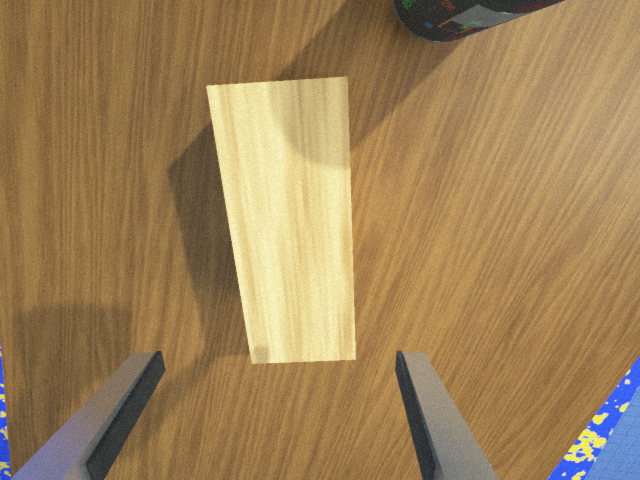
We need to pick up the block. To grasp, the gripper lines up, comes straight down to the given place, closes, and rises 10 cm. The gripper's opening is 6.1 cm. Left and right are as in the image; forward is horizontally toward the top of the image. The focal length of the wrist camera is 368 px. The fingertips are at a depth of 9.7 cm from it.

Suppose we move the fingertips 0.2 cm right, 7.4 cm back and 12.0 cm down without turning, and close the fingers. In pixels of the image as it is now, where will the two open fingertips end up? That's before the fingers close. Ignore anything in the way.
(260, 324) and (355, 324)

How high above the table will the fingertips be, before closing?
1.3 cm

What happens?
The fingers miss it, and close on air.
